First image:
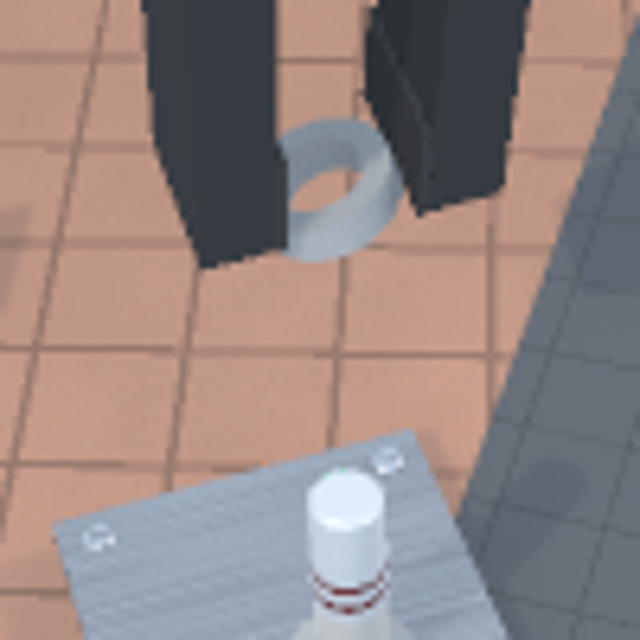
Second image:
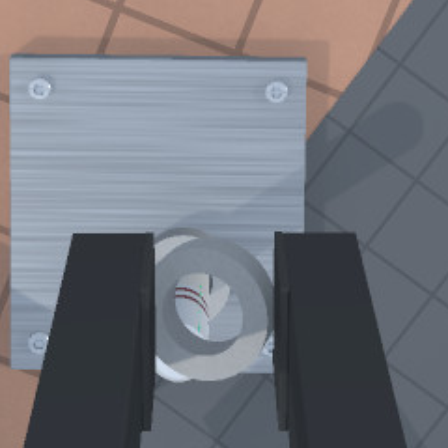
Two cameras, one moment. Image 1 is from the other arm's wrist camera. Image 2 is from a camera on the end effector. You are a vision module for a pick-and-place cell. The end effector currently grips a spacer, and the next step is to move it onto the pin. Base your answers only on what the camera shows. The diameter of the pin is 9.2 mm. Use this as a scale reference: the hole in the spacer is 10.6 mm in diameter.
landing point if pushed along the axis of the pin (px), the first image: (338, 374)
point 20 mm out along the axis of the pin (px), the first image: (340, 379)
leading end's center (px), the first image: (331, 204)
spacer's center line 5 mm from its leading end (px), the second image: (202, 314)
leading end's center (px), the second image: (213, 301)
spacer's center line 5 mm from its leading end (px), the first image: (318, 175)
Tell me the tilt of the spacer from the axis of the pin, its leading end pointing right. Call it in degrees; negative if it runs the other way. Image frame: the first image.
15.8
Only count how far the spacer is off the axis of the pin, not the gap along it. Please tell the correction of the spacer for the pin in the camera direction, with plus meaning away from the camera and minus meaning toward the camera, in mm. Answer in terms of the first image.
-19 mm
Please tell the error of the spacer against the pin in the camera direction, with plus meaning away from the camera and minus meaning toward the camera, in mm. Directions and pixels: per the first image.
+19 mm
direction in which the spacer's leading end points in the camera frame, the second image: [0.28, -0.06, 0.96]
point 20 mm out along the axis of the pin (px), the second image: (174, 411)
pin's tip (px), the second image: (178, 354)
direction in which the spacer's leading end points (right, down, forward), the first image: [0.30, 0.56, 0.77]
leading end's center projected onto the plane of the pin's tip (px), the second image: (213, 236)
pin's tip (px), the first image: (345, 494)
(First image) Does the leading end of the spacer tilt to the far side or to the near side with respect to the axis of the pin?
far side
